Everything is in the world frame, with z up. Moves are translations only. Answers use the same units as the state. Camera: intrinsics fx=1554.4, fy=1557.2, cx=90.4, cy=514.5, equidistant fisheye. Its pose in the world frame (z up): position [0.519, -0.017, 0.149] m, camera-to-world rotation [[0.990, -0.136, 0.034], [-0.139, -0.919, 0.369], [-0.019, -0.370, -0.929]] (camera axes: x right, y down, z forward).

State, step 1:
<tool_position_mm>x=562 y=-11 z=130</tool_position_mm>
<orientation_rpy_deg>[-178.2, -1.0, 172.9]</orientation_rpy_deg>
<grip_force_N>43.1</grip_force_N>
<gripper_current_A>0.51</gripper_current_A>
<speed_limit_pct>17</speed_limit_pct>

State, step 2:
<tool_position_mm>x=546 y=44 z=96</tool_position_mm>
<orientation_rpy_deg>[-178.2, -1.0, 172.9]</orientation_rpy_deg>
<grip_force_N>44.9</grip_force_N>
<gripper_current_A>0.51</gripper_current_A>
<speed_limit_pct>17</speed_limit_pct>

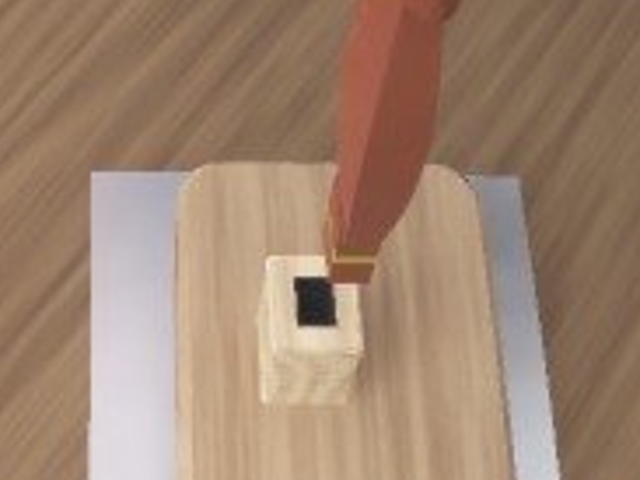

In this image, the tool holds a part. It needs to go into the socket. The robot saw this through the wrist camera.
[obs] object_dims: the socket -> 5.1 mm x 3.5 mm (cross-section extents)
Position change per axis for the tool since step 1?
x=-16 y=55 z=-34

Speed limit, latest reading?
17%

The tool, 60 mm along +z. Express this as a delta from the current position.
x=0 y=0 z=60
